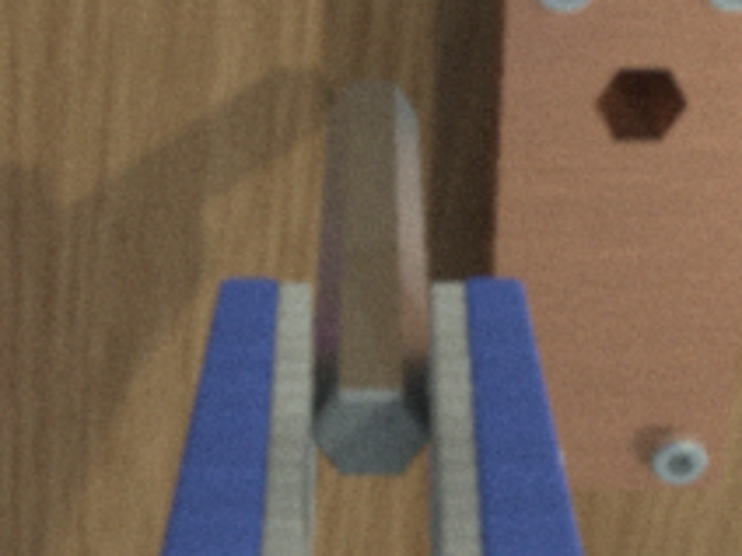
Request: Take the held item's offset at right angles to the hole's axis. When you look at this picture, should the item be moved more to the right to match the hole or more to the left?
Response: right
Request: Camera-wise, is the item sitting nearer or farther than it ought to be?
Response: nearer
